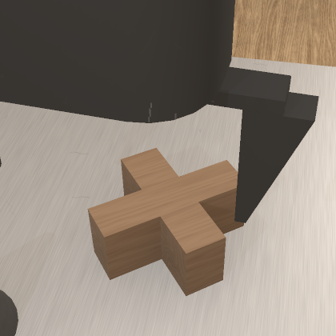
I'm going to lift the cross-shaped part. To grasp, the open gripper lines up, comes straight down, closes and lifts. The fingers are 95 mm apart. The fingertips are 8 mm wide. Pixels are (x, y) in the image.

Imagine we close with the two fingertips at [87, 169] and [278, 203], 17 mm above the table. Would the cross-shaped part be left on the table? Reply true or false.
false
